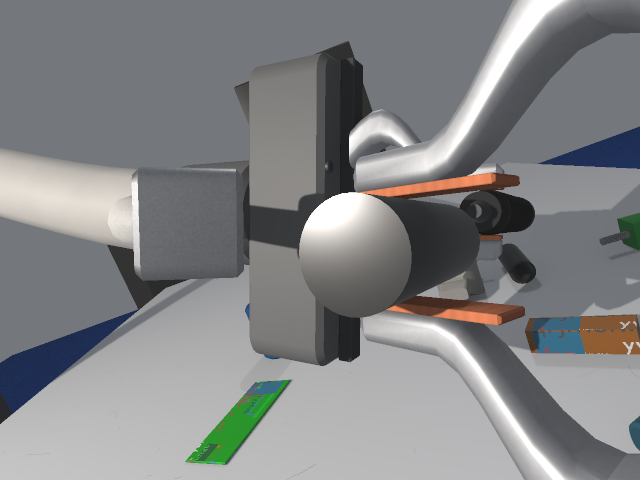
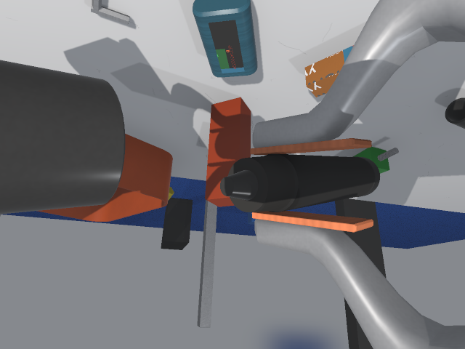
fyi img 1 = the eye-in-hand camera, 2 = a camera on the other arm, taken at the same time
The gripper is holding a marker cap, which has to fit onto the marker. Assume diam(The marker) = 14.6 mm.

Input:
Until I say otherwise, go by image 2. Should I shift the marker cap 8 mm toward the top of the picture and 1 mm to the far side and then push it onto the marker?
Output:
No. That move goes the wrong way. Tilt the marker cap's rear end 3° to the near side, pivoting on its leading end. Move the marker cap 8 mm toward the bottom of the picture and 1 mm to the far side. Then slide it straight on.
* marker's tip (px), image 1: [474, 211]
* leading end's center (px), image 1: [440, 241]
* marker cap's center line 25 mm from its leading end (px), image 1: [407, 246]
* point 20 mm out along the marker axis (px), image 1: [455, 209]
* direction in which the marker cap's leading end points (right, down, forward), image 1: [0.52, -0.04, 0.85]
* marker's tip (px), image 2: [226, 186]
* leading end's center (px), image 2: [99, 143]
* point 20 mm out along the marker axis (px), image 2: [147, 192]
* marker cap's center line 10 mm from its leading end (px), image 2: [20, 139]
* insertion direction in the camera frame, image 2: [0.69, -0.02, 0.72]
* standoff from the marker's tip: 29 mm
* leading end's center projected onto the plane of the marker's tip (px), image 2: [229, 149]
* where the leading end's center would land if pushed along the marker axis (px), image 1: [469, 237]
